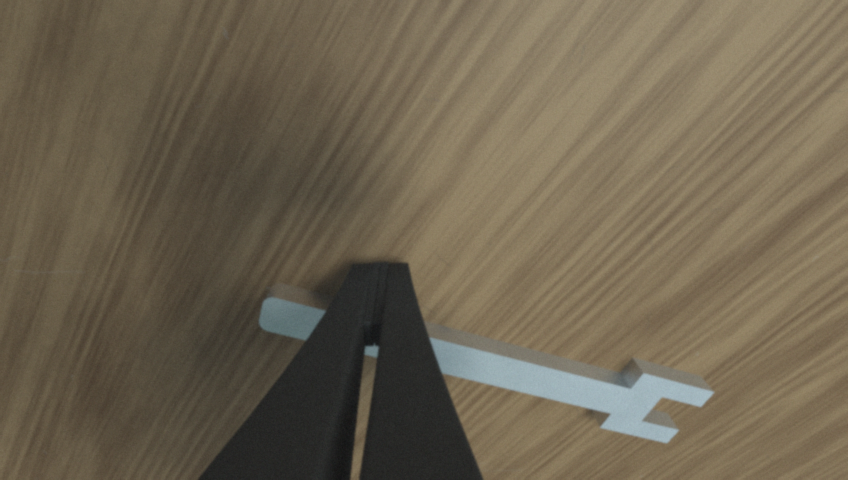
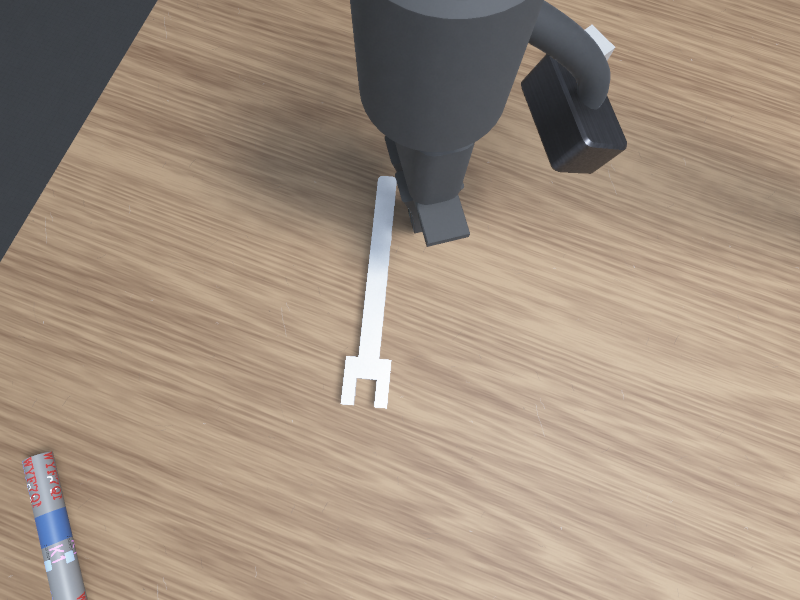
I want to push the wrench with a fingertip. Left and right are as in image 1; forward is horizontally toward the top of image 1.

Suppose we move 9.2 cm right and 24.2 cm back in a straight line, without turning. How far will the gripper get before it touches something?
About 1.3 cm
